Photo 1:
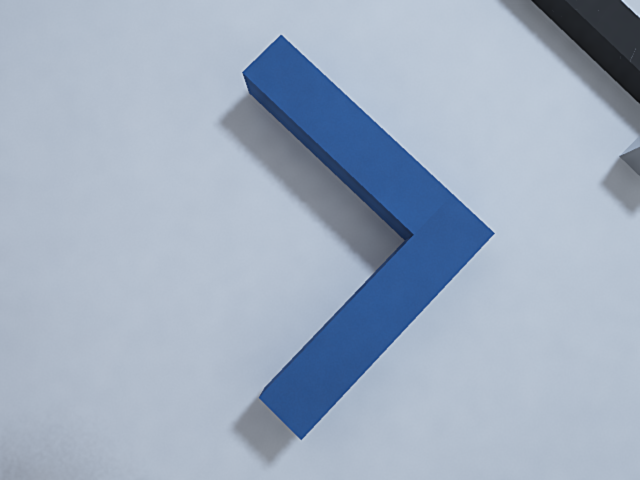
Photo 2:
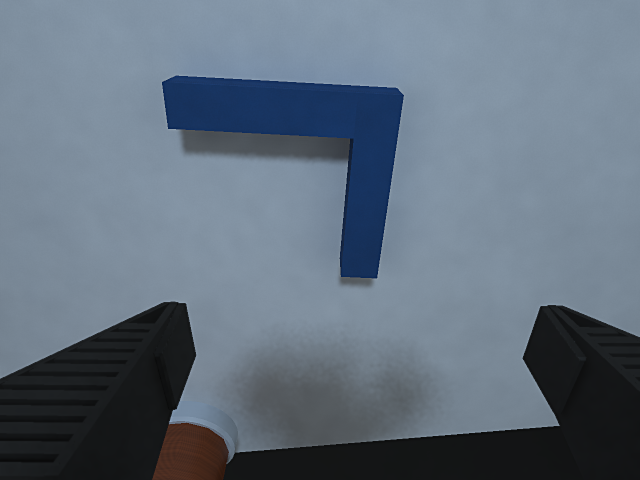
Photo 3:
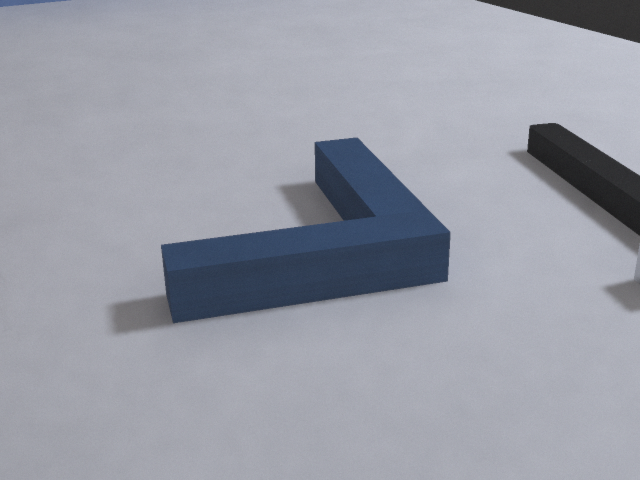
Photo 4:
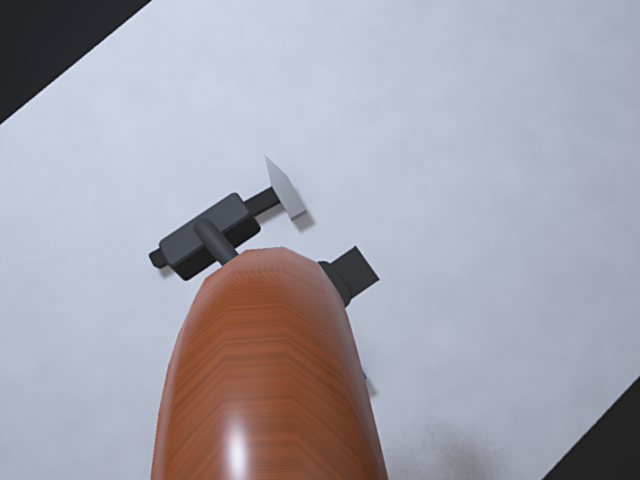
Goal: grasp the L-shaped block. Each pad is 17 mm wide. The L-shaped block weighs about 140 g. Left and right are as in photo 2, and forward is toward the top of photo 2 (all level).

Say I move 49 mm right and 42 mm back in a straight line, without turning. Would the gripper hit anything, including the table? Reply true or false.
false
